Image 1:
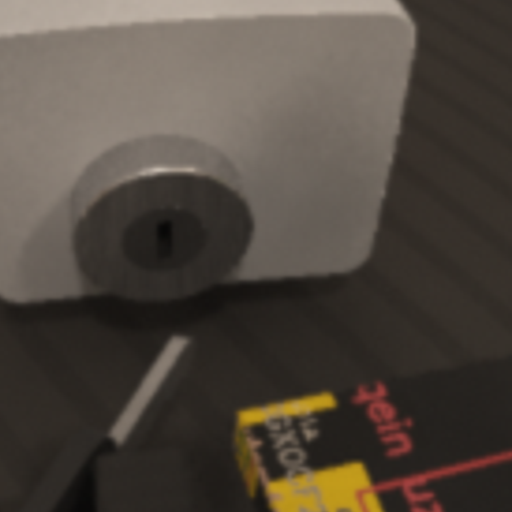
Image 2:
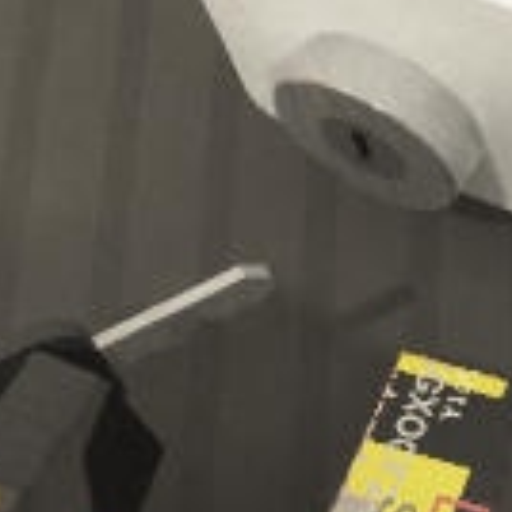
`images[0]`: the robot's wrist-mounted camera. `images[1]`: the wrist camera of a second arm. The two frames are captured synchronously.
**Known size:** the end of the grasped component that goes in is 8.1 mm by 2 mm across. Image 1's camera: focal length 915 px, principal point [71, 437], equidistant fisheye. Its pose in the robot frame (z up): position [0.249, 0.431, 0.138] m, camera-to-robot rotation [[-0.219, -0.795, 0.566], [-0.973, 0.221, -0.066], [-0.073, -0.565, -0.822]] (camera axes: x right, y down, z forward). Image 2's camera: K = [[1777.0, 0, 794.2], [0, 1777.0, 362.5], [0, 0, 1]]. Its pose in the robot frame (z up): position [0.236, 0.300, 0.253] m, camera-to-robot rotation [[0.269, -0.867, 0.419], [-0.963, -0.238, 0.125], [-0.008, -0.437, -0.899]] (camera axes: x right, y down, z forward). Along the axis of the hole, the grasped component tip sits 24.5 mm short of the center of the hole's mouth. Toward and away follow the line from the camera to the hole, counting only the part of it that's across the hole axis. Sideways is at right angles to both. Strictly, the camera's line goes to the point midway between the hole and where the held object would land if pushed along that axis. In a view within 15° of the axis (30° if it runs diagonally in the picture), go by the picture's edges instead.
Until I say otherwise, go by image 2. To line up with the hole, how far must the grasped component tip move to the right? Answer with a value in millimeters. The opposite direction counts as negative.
1.2
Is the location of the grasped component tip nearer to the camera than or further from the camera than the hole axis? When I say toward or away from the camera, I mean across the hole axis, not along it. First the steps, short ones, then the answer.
Image 2: tip at [270, 276], hole at [363, 148]
Image 1: tip at [188, 343], hole at [164, 240]
Let g be the gap along the axis, d the offset away from image 2's camera, and s the offset to the right in image 2
s ≈ -1.2 mm
In image 2 it looks 21.7 mm out along the axis: 0.92 g + 0.38 d = 21.7
In image 1 it looks 0.4 mm across the axis (right is positive): -0.6 d + 0.8 s = 0.4
Solving: g = 24.5 mm, d = -2.3 mm
So: Nearer
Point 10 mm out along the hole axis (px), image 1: [173, 284]
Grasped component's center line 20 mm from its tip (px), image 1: [123, 445]
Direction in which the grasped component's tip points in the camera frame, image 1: [0.50, -0.72, 0.48]
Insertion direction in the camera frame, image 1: [-0.08, -0.82, 0.57]
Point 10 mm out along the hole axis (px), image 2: [328, 203]
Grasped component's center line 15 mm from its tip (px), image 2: [168, 326]
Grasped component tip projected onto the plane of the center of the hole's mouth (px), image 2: [359, 138]
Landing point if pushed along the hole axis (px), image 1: [164, 228]
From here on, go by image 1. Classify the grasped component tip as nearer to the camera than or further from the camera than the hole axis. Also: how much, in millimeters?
2.5 mm nearer
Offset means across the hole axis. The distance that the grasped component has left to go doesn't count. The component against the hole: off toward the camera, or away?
toward the camera
